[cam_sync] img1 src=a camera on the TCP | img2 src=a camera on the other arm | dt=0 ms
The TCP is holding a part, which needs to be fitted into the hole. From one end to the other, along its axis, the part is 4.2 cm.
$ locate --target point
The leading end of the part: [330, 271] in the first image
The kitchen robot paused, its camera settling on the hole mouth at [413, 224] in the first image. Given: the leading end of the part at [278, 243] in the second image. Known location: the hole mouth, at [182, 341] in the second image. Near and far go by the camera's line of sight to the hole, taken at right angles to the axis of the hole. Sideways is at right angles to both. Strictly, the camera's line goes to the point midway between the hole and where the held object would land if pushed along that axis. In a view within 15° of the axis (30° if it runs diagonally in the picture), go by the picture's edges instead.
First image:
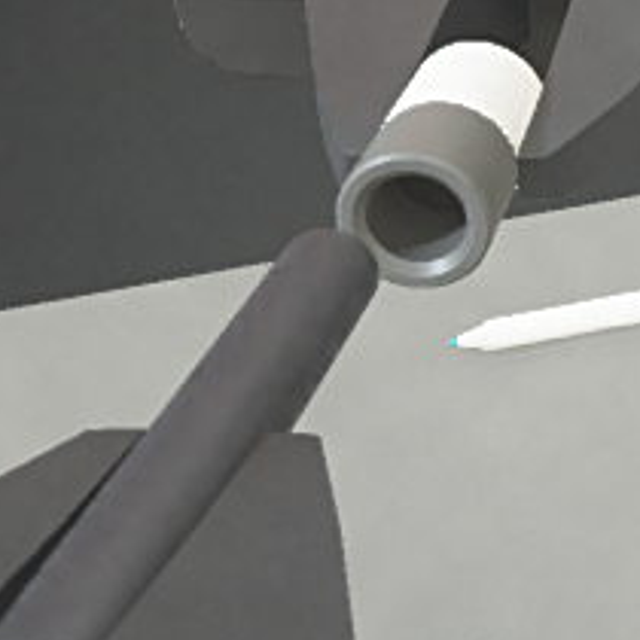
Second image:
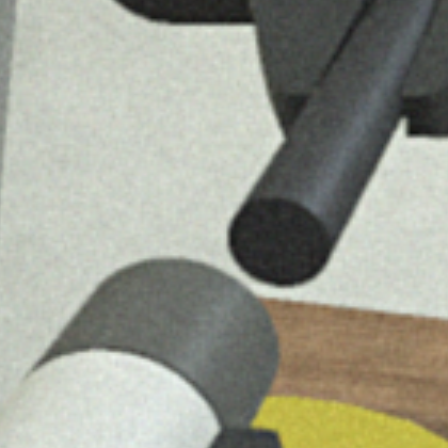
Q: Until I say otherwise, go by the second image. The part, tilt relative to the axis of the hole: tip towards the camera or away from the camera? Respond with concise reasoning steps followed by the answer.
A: Tip at [278, 243]
30 mm back along its center line: [384, 62]
If it were straight, that would be at [382, 74]
The difference has a component of 11.7 px towards the camera
At about 9.67 px/mm, that's 11.7 / 9.67 = 1.2 mm
Its tail end leans asin(1.2 / 30) = 2° that way, so its tip points away from the camera
Answer: away

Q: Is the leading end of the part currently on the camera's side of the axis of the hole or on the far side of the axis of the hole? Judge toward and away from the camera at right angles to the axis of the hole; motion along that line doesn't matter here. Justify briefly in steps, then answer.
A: The second image: tip at [278, 243], hole at [182, 341]
The first image: tip at [330, 271], hole at [413, 224]
Let g be the gap along the axis, d the offset away from the second image's camera, and s the offset to the right in the second image
s ≈ 2.0 mm
In the second image it looks 9.0 mm out along the axis: 0.64 g - 0.77 d + 0.01 s = 9.0
In the first image it looks 5.9 mm out along the axis: 0.58 g + 0.38 d + 0.72 s = 5.9
Solving: g = 9.9 mm, d = -3.4 mm
Answer: camera's side

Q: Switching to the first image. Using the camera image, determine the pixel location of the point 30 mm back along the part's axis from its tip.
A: [150, 535]

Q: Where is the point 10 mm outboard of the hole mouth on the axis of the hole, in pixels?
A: [377, 290]

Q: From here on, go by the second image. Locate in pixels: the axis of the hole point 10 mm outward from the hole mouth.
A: [233, 262]

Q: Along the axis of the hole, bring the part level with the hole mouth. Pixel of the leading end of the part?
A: [231, 320]

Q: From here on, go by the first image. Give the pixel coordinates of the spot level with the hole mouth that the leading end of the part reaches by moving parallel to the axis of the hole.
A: [370, 206]

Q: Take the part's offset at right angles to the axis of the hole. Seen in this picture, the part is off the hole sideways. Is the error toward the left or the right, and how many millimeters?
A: Toward the left, 3.9 mm

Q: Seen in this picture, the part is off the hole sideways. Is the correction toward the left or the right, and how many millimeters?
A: Toward the right, 3.9 mm
